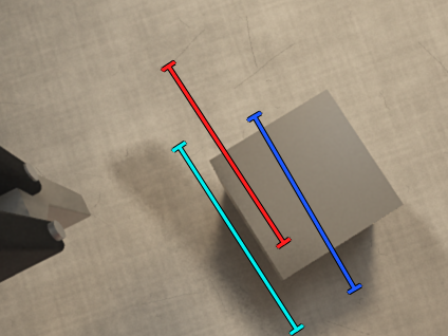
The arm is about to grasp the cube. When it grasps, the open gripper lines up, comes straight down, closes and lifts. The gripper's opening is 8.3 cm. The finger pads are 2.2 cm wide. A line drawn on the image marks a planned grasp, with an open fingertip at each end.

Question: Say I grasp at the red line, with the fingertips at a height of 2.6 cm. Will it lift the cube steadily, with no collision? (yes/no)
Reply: no
